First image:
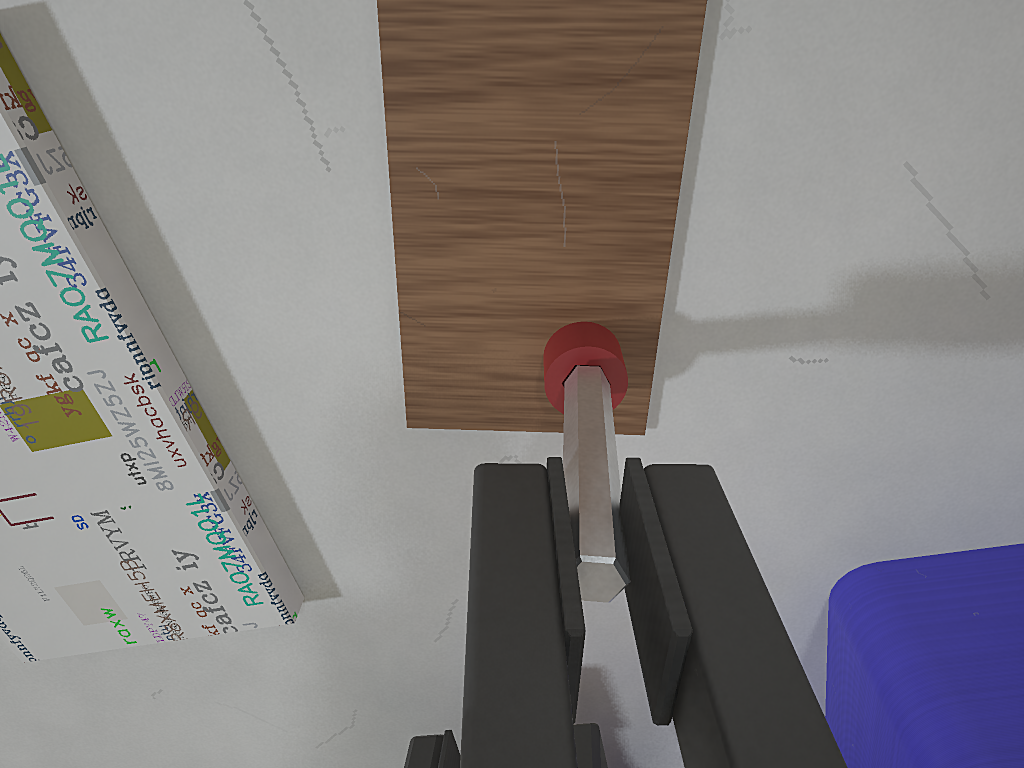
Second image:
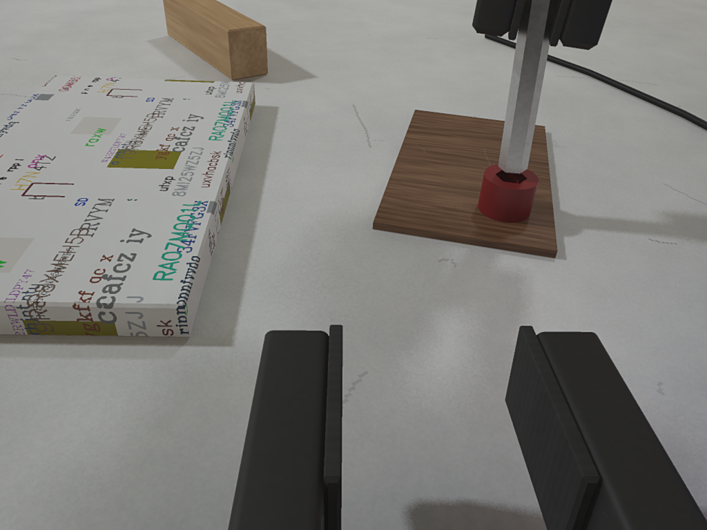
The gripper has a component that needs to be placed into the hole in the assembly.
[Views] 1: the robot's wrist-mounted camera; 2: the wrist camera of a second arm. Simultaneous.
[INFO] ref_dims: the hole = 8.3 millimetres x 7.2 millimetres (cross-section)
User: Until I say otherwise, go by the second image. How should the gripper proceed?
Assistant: Tilt the component's tail end 3 deg to the right, pivoting on its tip. Shift the component 1.2 mm nearer to the camera. Then slide it straight in.
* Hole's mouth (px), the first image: x=586, y=384
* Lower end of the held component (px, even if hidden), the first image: x=587, y=382
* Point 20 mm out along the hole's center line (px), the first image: x=596, y=452
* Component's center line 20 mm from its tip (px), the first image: x=589, y=448
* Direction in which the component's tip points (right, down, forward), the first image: [0.09, -0.47, 0.88]
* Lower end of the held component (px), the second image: x=512, y=169
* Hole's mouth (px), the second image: x=511, y=176
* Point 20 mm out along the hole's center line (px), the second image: x=528, y=102
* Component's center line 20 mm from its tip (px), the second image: x=524, y=94
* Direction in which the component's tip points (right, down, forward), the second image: [0.00, 0.82, 0.57]
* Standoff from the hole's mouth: 1.5 mm
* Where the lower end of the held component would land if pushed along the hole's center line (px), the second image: x=511, y=174
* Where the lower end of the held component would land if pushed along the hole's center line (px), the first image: x=586, y=378
